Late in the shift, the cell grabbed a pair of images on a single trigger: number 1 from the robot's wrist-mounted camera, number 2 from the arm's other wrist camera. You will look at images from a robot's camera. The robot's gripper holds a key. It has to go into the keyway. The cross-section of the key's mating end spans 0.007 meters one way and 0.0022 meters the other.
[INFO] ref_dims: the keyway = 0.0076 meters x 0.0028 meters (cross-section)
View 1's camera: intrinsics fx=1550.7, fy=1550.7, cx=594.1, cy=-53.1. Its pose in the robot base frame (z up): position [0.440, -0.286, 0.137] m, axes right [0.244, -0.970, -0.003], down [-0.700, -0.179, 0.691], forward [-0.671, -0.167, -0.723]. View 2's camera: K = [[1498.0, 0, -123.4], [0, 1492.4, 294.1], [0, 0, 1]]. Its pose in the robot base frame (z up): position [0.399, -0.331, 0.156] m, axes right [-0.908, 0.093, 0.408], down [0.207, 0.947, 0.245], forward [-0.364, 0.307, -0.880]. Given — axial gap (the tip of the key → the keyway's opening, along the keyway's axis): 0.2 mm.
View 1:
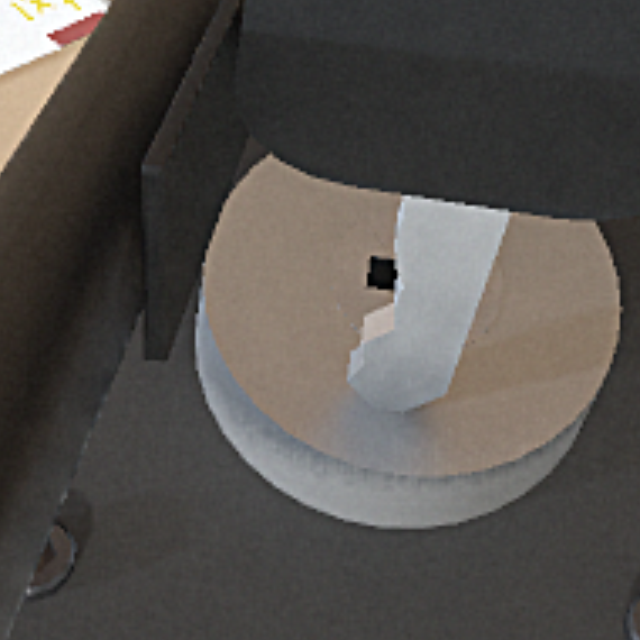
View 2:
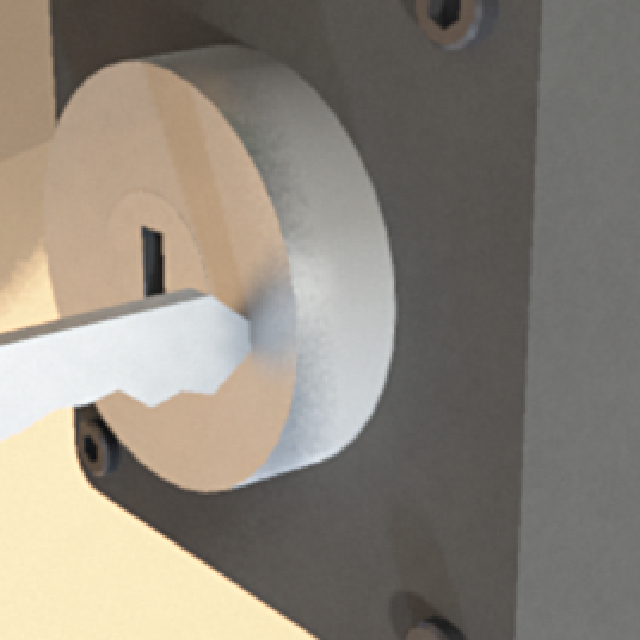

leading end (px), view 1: (390, 396)
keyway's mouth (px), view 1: (418, 278)
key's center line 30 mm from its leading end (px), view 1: (474, 125)
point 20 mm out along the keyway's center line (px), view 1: (469, 110)
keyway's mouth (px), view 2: (154, 279)
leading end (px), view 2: (239, 332)
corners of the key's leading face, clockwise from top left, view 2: (229, 313), (249, 322), (250, 351), (230, 342)
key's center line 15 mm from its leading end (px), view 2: (40, 383)
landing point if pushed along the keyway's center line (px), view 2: (241, 332)
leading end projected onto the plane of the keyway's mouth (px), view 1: (389, 397)
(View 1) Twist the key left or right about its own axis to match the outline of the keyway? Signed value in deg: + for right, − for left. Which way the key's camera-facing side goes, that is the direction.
0
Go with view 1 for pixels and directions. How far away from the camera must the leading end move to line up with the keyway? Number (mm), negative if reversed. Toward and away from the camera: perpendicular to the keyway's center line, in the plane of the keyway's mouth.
10.0
